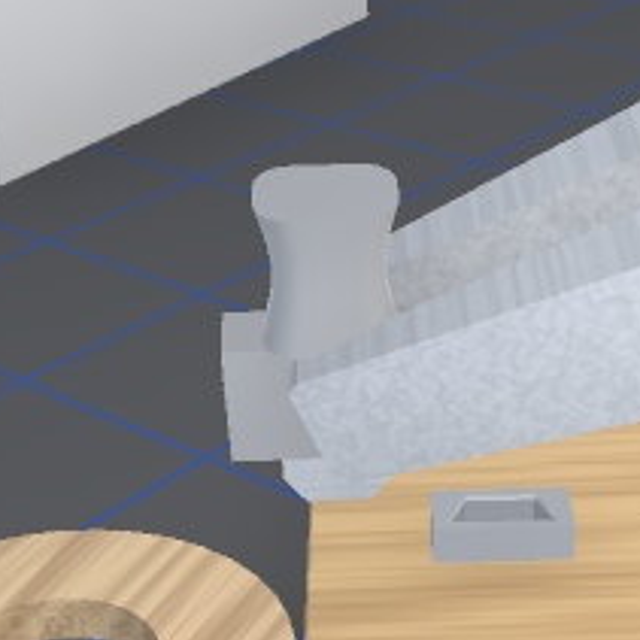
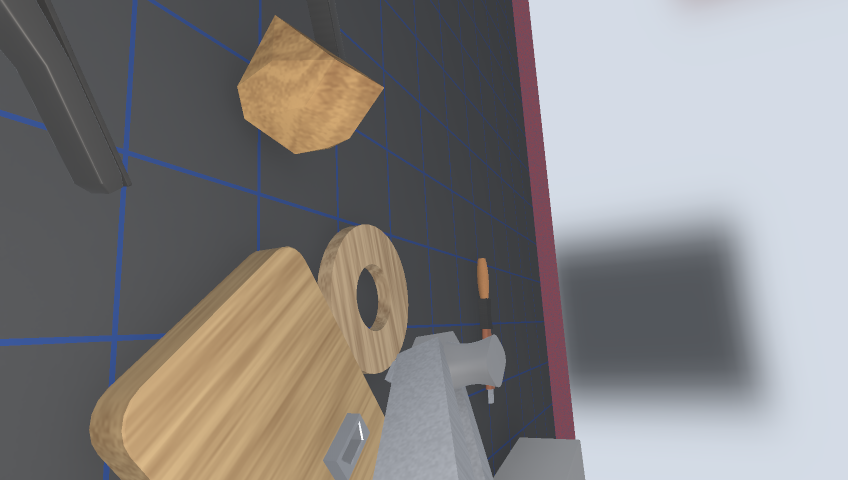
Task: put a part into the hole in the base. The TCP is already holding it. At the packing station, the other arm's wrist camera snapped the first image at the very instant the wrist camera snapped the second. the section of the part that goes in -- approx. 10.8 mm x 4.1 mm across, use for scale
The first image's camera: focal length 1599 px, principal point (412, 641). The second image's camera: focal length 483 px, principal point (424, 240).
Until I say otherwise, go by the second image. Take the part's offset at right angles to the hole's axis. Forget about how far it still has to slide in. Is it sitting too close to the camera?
No
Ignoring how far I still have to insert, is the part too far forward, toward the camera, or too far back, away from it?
It's too far back.
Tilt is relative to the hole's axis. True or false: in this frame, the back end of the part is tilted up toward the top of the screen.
True
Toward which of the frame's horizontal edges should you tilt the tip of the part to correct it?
Toward the top edge
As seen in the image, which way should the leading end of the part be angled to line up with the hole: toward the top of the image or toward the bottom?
top
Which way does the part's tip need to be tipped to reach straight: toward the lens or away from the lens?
Toward the lens, by 6°.
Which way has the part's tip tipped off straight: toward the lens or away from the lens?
Away from the lens, by 6°.
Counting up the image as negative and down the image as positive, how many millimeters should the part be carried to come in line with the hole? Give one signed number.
+19 mm
